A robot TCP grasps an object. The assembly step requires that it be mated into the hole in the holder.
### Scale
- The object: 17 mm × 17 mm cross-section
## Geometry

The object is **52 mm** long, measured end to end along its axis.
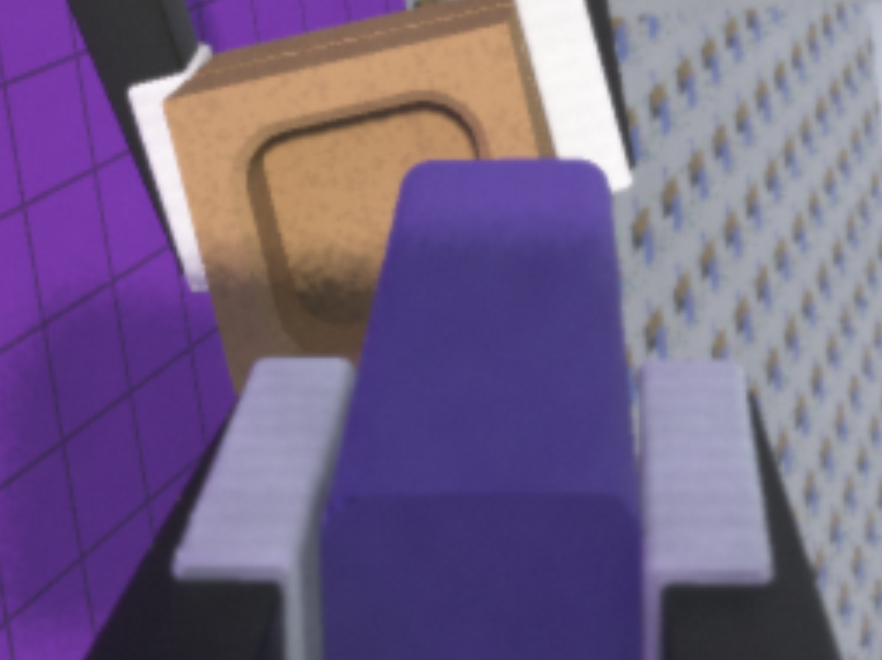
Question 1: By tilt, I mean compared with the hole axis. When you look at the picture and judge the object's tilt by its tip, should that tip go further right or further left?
The tip should go further right.
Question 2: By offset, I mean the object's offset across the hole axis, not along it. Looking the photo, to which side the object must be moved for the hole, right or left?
Left
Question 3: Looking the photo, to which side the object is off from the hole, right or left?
Right
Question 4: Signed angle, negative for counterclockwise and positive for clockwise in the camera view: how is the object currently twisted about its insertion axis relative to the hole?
13°
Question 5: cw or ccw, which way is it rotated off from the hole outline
cw
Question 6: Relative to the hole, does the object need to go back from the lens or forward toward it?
Back from the lens, 5 mm.
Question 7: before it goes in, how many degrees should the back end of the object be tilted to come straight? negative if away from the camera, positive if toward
+5°
